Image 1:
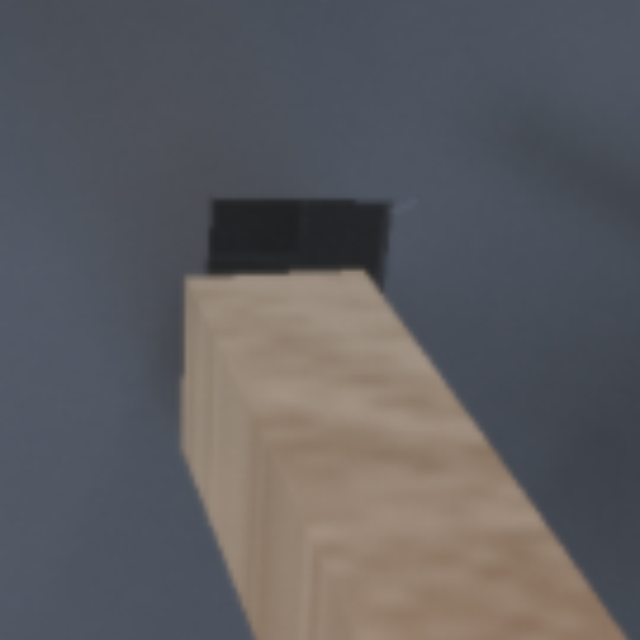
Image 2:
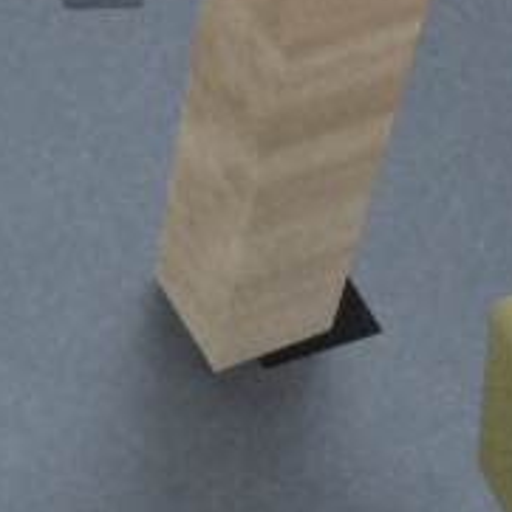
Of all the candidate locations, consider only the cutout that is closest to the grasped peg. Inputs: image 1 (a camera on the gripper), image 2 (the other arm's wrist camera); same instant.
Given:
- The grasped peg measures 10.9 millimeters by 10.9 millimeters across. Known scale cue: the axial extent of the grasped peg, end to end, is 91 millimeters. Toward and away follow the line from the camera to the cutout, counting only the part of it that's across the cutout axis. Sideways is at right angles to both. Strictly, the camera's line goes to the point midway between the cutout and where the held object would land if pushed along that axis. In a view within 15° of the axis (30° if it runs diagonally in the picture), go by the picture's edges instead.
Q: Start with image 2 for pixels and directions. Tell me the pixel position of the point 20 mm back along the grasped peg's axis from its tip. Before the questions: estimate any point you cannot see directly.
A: [277, 147]
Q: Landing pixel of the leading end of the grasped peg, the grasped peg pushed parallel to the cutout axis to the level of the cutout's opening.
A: [240, 304]
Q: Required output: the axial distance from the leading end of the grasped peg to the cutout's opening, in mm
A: 0.2
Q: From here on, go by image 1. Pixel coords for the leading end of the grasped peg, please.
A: [271, 358]
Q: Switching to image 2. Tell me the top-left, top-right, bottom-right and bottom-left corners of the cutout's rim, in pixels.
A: [206, 268], [322, 233], [383, 332], [263, 370]
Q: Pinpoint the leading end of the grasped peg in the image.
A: [240, 303]
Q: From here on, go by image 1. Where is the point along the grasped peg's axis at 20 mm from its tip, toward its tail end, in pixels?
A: [343, 492]
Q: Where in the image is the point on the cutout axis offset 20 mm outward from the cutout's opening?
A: [371, 413]
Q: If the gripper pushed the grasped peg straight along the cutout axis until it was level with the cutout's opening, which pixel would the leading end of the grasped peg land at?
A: [271, 357]
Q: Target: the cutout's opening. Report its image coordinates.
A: [295, 288]
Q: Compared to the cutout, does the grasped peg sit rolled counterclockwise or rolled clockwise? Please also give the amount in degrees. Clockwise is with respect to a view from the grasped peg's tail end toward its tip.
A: 3.3 degrees counterclockwise
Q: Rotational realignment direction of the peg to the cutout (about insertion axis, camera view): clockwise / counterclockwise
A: clockwise
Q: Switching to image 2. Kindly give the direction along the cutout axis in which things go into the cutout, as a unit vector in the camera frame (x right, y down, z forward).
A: [-0.04, 0.62, 0.78]
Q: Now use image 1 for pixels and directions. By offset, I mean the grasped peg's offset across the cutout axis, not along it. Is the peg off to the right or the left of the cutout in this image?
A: The left
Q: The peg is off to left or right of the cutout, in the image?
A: Left
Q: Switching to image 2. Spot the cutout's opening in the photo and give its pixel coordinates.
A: [293, 299]
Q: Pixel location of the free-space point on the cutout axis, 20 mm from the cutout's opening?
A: [334, 144]
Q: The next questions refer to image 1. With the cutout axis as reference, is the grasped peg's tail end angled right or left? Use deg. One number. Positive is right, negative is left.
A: 0.1
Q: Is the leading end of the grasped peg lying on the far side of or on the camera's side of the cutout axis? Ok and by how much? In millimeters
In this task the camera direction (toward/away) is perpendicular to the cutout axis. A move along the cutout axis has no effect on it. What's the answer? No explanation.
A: 3.1 mm to the far side
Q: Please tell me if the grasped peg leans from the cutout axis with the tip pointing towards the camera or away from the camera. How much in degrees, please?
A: 0.1 degrees away
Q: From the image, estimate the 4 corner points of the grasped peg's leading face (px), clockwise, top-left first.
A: [184, 276], [362, 269], [354, 437], [181, 446]
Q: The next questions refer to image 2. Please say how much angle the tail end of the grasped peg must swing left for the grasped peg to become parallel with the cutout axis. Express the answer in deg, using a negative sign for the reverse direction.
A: 0.1
